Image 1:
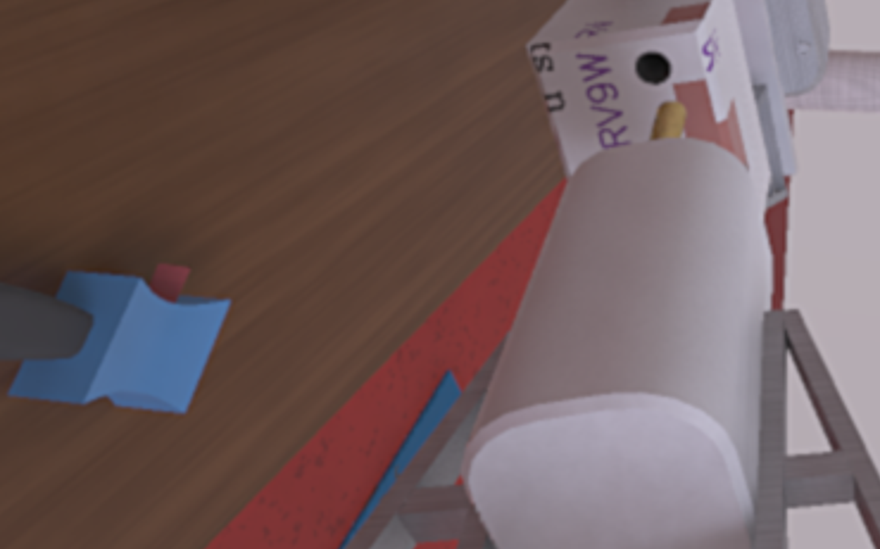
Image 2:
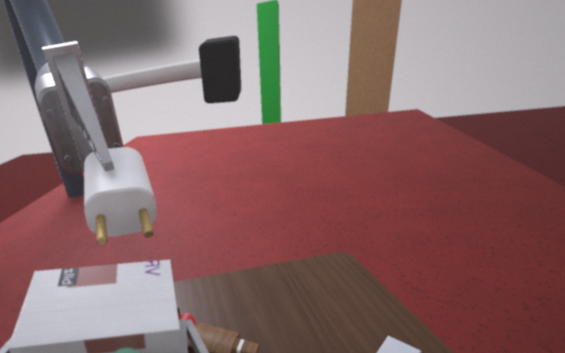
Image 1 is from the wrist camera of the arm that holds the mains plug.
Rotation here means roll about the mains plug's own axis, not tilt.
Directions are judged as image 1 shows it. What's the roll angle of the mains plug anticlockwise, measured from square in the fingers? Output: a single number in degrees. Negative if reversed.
5.8
